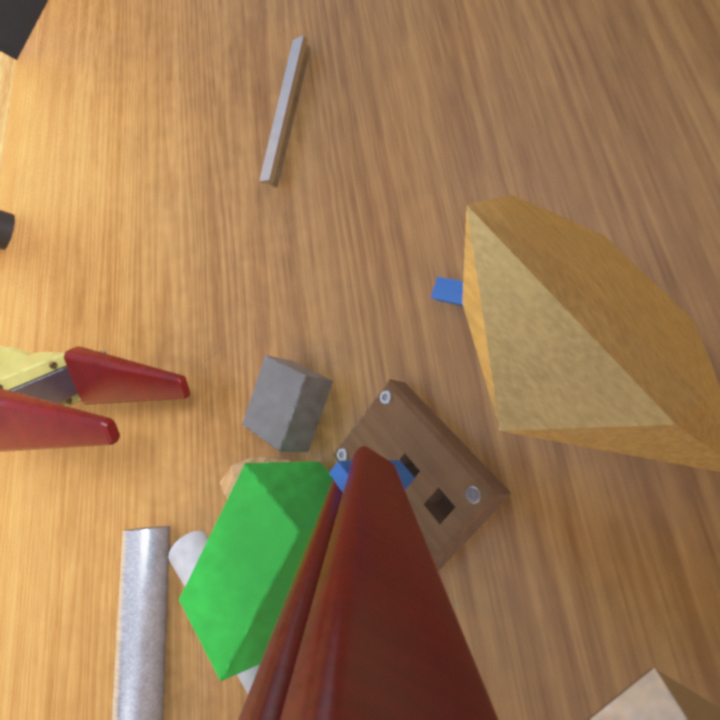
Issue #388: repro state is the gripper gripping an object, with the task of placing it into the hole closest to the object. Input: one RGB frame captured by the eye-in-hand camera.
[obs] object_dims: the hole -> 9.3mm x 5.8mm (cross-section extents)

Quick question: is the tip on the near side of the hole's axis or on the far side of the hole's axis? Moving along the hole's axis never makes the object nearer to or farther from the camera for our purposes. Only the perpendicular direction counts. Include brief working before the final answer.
Tip at (403, 474), hole at (407, 467)
Gap along the axis ≈ 9.5 mm
Pushed straight in, it lands at (417, 473)
Its miss has a component of 9.2 px to the near side
Scale that way ≈ 2.29 px/mm
Offset = 9.2 / 2.29 = 4.0 mm
Answer: Near side
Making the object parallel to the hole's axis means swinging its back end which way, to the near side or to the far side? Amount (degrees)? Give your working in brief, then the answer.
If it were straight, the object would be seen about 33° from end-on
It's seen about 33° from end-on
Its back end leans 33 - 33 = 0°
Answer: 0 degrees
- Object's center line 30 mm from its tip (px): (348, 477)
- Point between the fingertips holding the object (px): (363, 473)
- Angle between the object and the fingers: 47 degrees
